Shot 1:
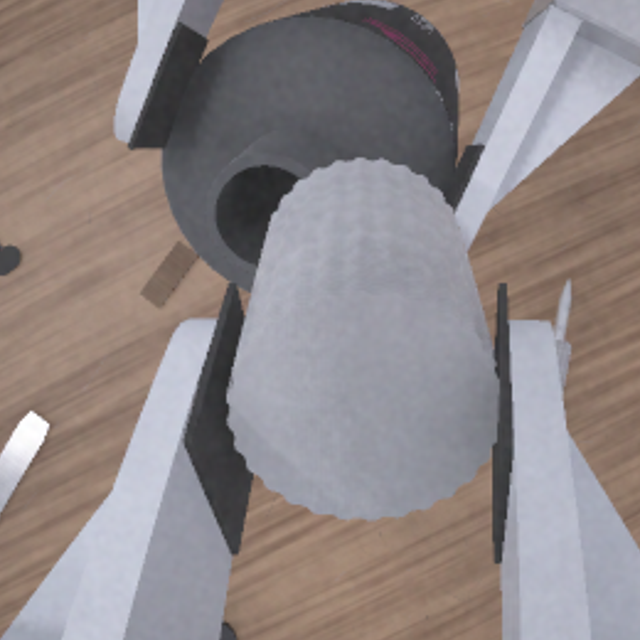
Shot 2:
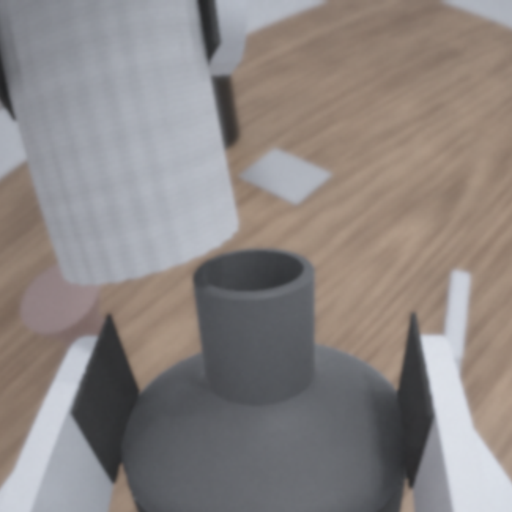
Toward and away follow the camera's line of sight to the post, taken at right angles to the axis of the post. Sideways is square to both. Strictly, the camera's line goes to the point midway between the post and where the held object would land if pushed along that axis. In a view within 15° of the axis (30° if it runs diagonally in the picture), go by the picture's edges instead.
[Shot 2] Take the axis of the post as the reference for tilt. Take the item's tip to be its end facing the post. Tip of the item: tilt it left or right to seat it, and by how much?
Left by 7°
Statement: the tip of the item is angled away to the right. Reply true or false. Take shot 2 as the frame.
true
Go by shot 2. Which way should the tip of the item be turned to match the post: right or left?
Left
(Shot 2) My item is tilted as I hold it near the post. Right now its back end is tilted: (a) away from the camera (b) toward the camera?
a
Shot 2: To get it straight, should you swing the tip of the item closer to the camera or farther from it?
farther
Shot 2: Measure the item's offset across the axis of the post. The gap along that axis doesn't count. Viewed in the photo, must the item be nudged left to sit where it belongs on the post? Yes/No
No
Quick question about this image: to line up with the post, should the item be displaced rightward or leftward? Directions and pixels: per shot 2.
It should be displaced rightward.
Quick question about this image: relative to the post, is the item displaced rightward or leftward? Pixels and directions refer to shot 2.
It's displaced leftward.
